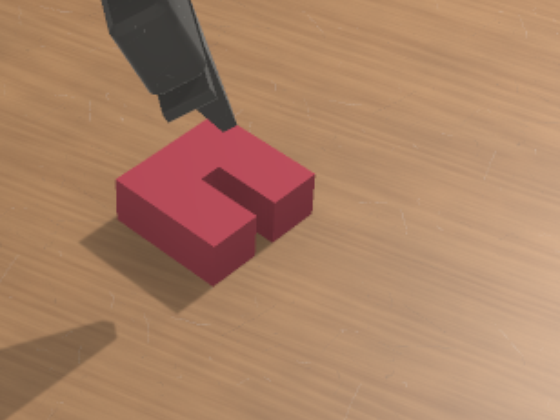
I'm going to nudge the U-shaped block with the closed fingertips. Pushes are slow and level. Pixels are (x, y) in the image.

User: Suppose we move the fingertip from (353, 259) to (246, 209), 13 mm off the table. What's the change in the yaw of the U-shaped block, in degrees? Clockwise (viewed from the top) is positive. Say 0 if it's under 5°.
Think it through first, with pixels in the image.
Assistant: In the image, it goes mostly left.
The center of mass is at (212, 195).
The push's line passes through the center of mass.
Pushing left, through the center of mass, slides it with almost no turn.
Answer: 0
